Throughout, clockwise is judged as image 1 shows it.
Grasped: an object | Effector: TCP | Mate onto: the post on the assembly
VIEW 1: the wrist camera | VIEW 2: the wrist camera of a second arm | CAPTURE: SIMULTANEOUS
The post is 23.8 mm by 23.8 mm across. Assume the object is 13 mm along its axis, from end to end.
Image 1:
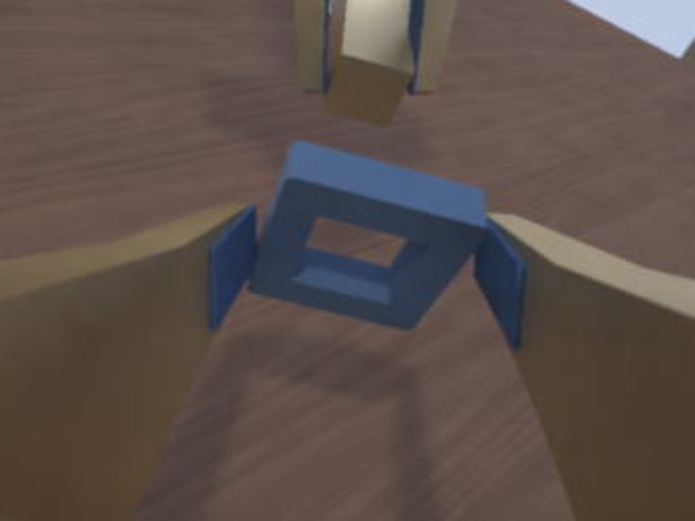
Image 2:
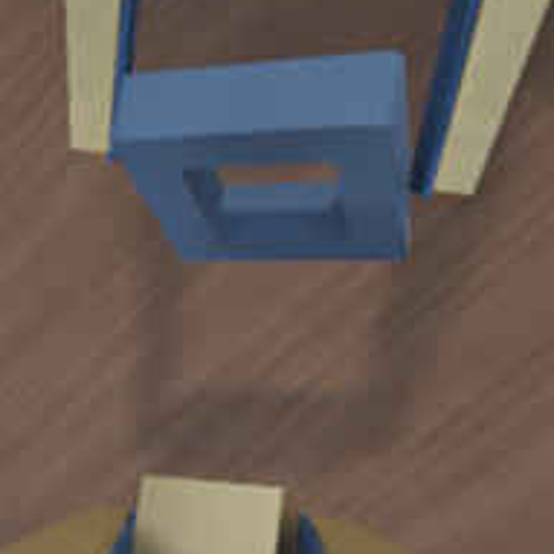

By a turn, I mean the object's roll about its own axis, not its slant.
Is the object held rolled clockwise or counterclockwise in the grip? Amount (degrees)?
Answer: 18° clockwise
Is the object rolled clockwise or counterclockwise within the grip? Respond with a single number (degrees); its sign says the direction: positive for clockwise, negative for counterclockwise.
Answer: +18
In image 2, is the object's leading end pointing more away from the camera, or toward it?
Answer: toward
